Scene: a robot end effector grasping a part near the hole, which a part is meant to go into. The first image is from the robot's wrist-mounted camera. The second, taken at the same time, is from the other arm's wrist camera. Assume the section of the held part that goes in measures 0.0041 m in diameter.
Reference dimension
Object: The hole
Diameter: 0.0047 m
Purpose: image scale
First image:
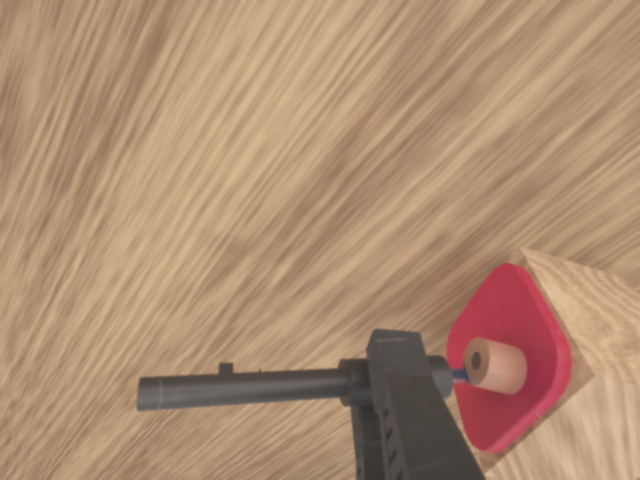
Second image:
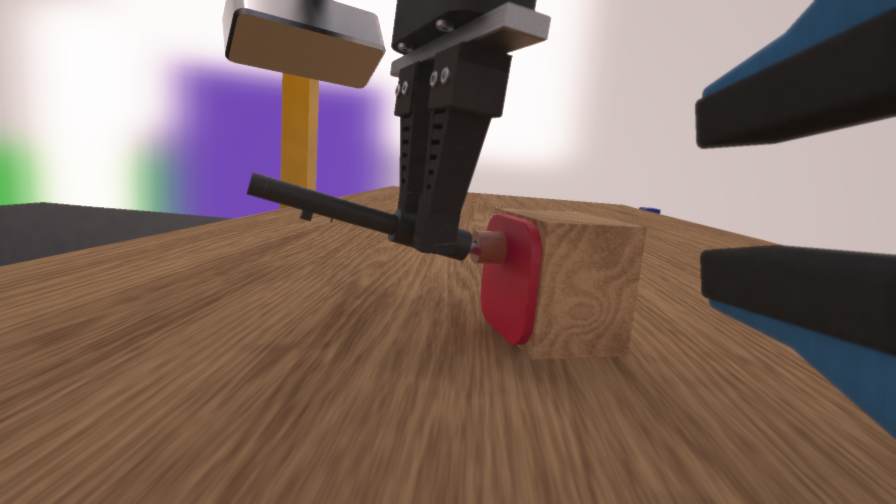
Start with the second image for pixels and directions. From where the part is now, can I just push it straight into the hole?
No. Tilt the part's back end 13 degrees toward the bottom of the picture and 8 degrees away from the viewer, pivoting on its tip. Move the part 1.1 mm toward the top of the picture and 6.4 mm away from the viewer. Then slide it straight in.
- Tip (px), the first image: x=461, y=375
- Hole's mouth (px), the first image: x=475, y=361
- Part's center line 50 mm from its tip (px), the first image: x=274, y=386
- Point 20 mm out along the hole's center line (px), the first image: x=403, y=343
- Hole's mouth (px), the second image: x=475, y=247
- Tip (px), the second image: x=479, y=250
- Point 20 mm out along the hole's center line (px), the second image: x=422, y=245
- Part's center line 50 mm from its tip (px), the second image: x=344, y=210
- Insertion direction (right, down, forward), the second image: [0.96, 0.03, 0.28]
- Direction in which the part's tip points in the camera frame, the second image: [0.88, 0.25, 0.40]
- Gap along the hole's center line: 0.6 mm
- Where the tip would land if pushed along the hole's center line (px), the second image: x=481, y=250
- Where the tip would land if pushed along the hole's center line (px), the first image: x=463, y=376
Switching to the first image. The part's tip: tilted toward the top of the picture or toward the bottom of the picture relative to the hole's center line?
Up
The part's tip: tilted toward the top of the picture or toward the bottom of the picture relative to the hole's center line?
Up
